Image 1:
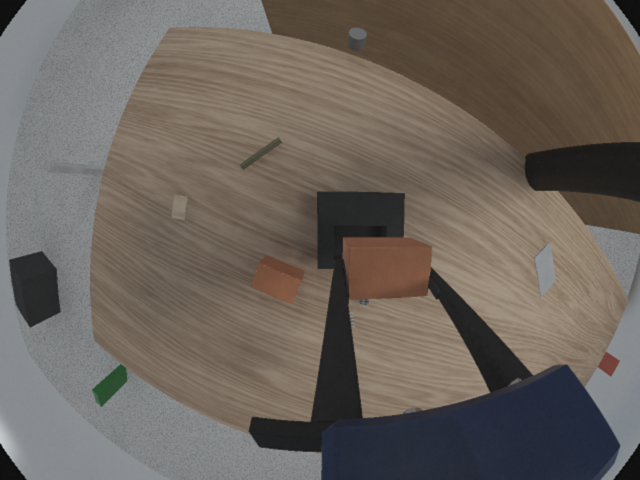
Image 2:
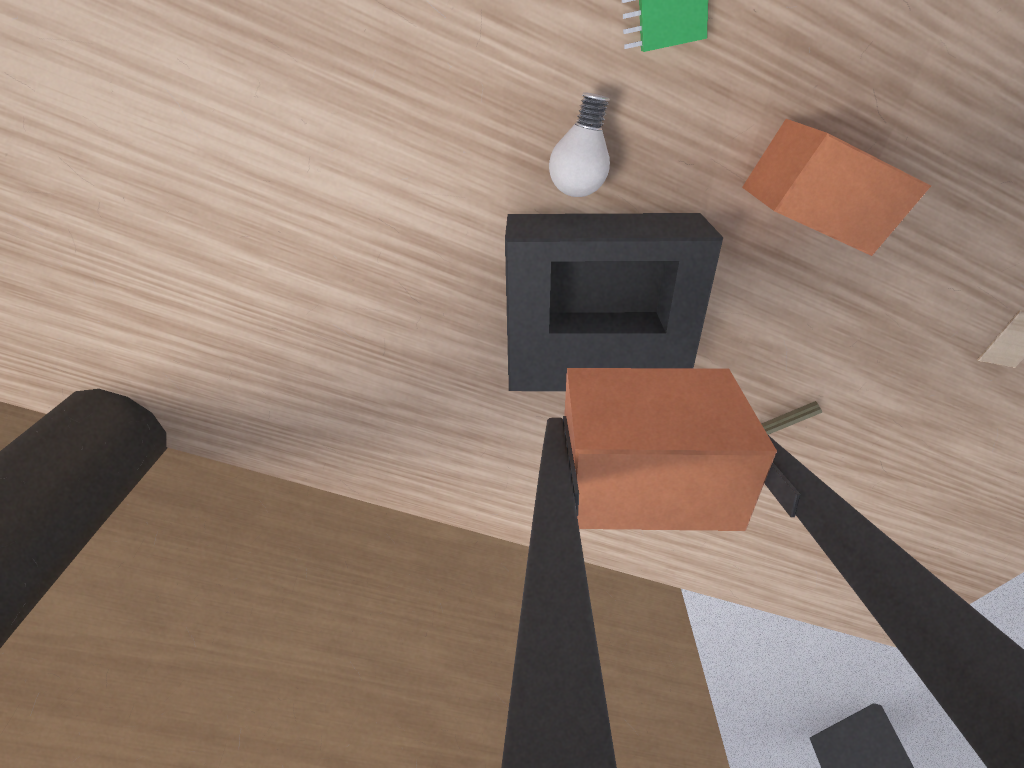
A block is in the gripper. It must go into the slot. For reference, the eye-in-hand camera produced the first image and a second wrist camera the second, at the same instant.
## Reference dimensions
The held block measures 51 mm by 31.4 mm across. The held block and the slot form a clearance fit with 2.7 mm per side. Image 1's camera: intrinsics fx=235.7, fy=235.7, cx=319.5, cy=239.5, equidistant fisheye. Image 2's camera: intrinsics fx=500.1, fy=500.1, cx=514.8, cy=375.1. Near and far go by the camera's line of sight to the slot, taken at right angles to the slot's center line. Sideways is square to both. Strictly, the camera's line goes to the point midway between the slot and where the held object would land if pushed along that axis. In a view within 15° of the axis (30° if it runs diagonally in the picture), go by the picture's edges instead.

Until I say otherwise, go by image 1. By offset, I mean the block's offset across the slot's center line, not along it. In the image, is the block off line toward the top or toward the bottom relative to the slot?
Toward the top
